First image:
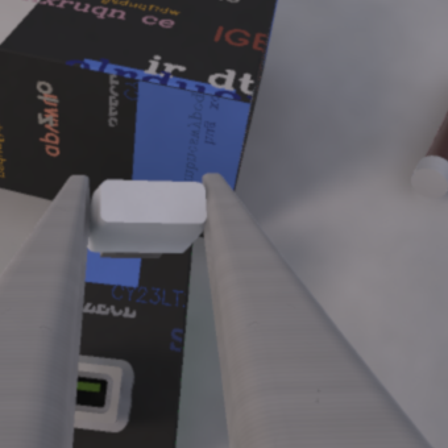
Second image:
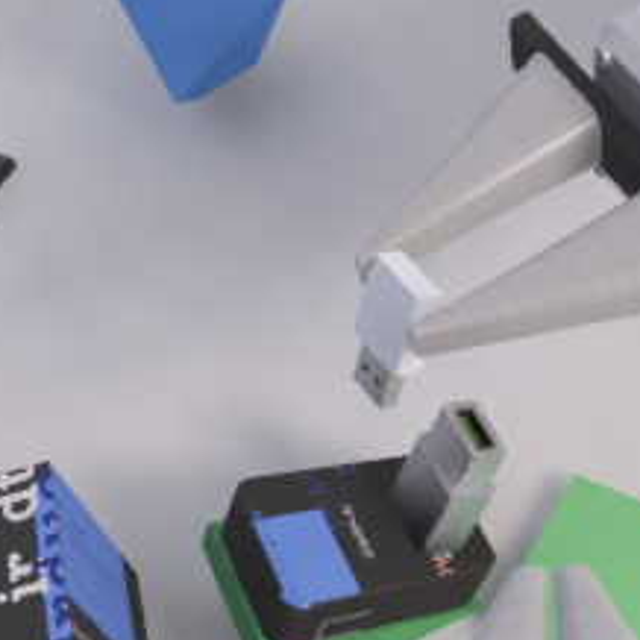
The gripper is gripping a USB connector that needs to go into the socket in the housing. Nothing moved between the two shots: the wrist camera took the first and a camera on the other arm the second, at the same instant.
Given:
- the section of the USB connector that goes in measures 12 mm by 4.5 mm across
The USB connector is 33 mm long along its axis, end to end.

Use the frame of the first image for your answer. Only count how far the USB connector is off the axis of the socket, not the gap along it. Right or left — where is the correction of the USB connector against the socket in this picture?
Left

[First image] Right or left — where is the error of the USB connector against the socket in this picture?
Right

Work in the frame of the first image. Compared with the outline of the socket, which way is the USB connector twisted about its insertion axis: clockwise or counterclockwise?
It's twisted counterclockwise.

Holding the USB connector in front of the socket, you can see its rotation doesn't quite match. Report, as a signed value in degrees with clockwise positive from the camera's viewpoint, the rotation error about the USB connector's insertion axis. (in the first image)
-7 degrees

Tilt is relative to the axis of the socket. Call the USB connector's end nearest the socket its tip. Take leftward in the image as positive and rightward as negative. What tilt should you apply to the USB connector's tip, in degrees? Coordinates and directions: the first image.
-8°

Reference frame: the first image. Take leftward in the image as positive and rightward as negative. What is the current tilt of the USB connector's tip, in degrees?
8°

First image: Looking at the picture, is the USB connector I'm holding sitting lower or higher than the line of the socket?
higher
